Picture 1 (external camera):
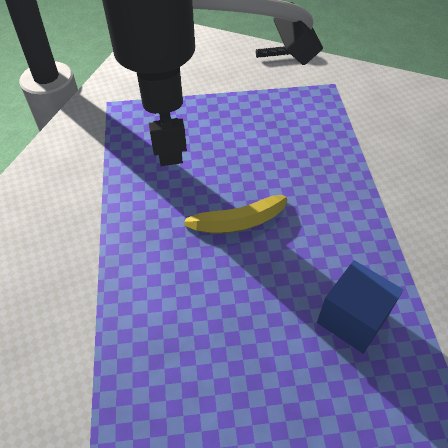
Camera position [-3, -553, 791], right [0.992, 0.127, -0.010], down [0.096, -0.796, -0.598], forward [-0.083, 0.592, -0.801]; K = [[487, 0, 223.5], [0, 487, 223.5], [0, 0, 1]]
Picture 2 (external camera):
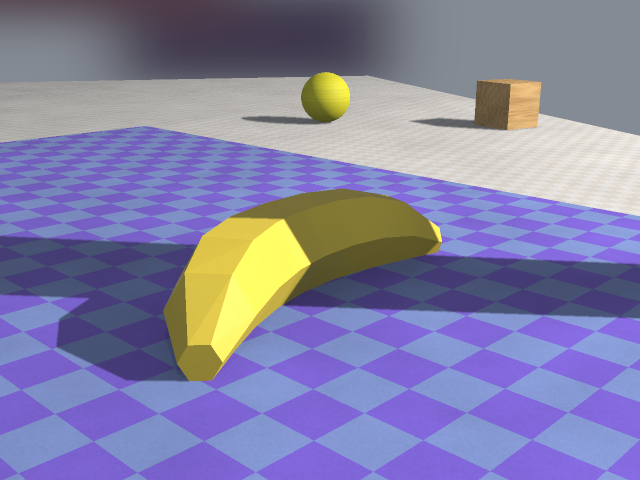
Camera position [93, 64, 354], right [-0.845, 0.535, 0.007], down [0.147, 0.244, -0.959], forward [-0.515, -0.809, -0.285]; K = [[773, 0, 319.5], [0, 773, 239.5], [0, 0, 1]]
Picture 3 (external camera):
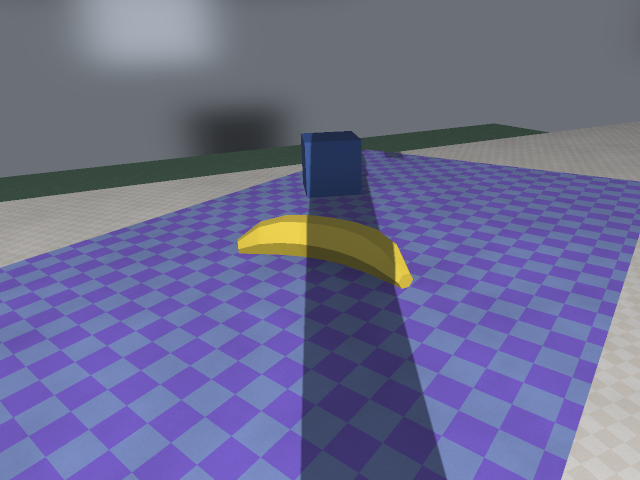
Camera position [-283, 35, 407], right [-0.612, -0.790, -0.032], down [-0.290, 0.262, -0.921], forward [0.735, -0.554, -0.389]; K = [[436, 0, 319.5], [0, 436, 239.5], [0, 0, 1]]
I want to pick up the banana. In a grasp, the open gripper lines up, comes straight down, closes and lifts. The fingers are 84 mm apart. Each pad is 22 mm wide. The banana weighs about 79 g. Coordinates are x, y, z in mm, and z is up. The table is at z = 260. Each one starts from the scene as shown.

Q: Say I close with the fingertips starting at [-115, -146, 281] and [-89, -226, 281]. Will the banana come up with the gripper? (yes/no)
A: no

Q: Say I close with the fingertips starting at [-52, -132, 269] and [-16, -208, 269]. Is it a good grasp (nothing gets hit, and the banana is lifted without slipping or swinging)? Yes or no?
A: Yes
